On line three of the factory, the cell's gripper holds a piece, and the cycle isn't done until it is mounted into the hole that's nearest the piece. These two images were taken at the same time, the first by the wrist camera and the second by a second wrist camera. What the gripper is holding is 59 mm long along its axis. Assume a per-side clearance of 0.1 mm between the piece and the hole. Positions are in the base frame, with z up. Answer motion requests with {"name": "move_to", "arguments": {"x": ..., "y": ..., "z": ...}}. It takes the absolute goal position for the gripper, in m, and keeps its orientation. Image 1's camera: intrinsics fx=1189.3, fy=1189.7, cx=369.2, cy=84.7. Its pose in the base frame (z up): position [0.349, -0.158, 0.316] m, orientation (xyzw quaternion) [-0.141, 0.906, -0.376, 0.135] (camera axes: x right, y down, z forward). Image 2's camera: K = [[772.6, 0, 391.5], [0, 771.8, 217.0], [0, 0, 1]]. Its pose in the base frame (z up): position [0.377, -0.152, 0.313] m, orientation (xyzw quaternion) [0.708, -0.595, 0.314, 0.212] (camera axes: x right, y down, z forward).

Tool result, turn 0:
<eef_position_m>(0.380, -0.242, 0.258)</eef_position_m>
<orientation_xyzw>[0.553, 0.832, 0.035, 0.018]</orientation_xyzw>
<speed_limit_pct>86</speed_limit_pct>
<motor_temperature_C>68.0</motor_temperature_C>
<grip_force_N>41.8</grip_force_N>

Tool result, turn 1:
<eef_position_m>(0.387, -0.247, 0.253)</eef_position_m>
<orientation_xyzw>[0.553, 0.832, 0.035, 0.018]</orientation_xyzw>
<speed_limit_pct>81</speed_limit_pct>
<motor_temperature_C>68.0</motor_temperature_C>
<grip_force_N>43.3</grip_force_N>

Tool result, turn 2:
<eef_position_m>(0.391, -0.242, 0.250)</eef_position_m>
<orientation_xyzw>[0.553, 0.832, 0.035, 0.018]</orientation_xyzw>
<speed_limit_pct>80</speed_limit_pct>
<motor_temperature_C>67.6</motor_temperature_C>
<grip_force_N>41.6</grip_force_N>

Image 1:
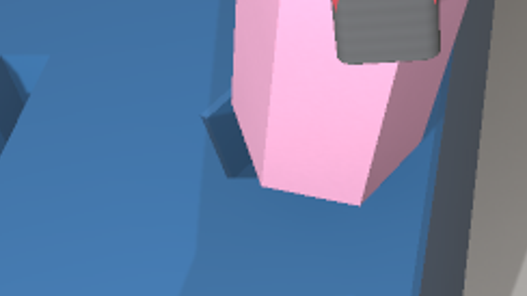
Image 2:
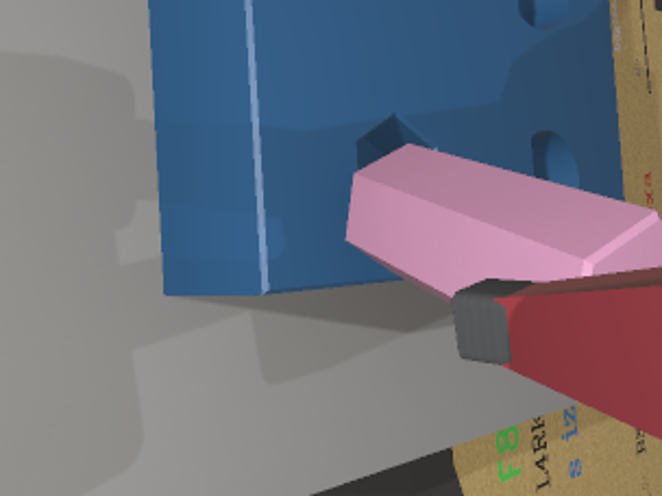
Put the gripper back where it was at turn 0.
{"name": "move_to", "arguments": {"x": 0.380, "y": -0.242, "z": 0.258}}
